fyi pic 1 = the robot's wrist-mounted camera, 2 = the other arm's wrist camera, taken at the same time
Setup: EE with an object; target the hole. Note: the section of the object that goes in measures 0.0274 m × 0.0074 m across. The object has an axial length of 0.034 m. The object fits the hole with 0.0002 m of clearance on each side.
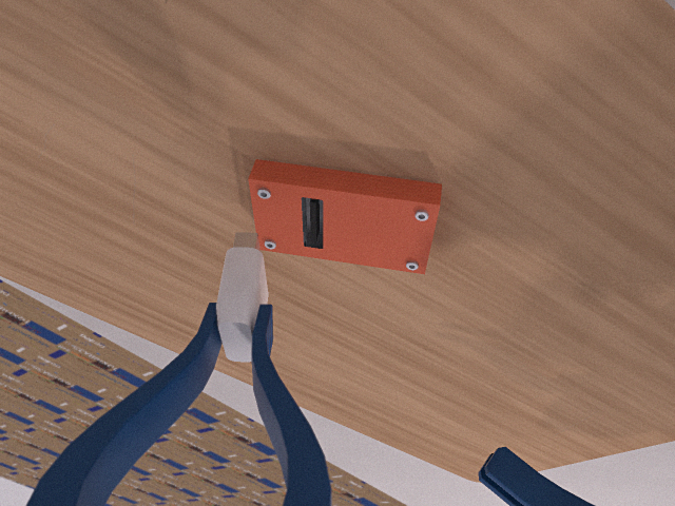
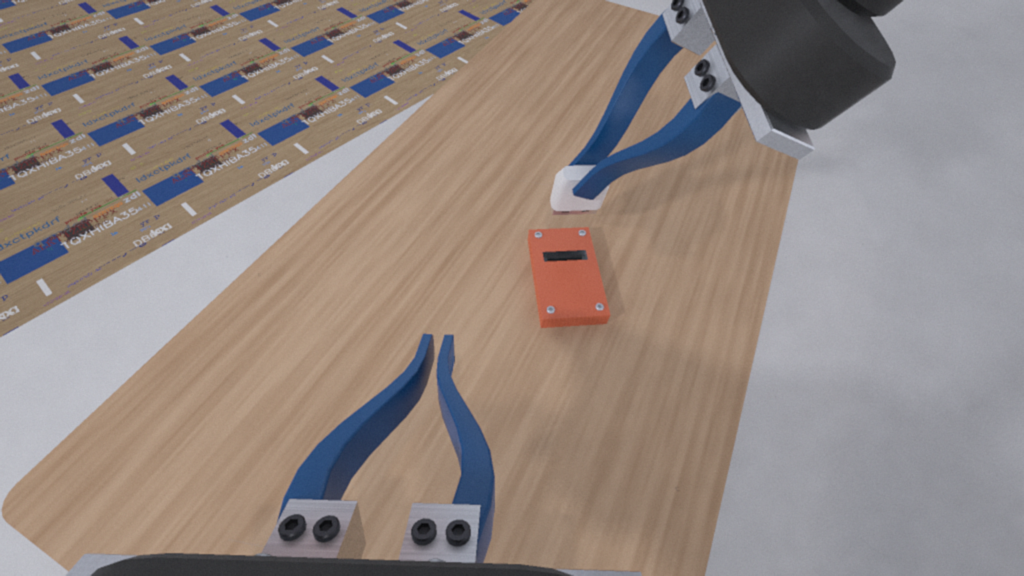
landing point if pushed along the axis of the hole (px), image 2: (567,234)
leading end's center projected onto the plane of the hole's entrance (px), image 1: (267,210)
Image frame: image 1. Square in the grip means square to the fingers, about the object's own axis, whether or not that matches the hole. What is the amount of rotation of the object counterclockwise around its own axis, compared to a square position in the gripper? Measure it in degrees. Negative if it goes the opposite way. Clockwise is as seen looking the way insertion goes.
0
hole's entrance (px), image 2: (565,255)
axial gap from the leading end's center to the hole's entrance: 0.0230 m
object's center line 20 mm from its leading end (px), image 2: (580,188)
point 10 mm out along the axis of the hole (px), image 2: (567,245)
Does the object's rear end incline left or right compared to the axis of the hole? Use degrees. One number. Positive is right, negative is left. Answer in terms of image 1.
8
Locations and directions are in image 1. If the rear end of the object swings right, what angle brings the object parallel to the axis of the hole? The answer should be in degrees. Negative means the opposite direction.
-8
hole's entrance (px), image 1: (312,224)
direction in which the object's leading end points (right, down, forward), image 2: [-0.07, 0.41, 0.91]
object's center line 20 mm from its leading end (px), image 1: (243,306)
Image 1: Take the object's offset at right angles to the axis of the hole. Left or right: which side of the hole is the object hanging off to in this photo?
left
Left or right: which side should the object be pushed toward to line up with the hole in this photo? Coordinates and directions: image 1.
right
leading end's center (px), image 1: (250,257)
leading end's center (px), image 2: (573,209)
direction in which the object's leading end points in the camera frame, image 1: [0.03, -0.78, 0.63]
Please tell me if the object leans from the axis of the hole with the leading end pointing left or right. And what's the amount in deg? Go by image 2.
3° left
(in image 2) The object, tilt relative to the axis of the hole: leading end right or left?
left
